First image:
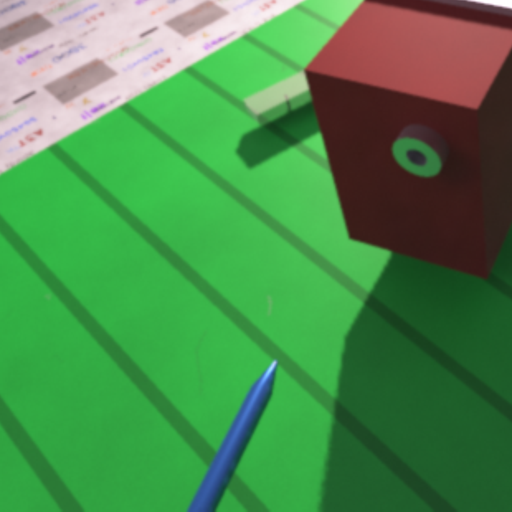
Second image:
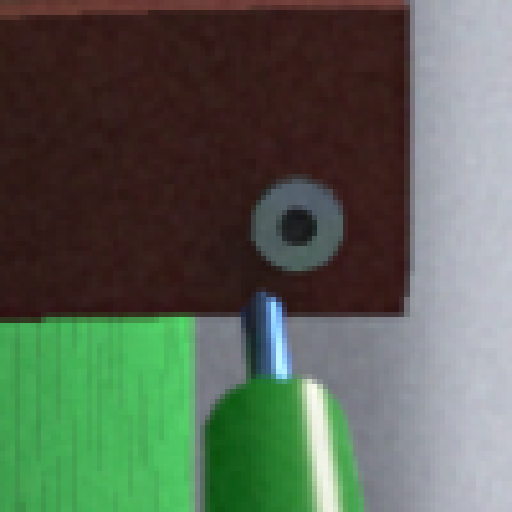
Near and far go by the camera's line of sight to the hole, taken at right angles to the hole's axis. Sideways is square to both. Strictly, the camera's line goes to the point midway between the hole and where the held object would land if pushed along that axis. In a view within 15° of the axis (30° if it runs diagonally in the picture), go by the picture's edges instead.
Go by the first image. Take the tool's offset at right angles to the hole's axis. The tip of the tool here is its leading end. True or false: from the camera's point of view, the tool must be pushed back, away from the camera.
False
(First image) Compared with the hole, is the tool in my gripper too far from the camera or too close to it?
It's too far from the camera.
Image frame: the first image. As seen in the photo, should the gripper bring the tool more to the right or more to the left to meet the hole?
It should bring it more to the right.
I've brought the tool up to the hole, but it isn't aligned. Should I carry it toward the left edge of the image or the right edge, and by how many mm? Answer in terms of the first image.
The right edge, 3 mm
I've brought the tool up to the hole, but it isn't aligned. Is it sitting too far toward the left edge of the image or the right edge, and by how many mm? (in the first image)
The left edge, 3 mm
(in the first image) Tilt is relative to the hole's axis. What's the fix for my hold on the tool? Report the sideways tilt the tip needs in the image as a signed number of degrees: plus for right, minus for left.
5.2°
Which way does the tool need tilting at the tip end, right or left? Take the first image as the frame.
Right
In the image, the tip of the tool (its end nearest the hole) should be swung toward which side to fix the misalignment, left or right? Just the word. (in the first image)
right
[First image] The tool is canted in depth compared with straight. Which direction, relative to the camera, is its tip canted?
Away from the camera
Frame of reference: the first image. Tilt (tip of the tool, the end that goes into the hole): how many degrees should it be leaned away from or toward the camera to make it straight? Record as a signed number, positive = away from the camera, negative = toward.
-6.8°
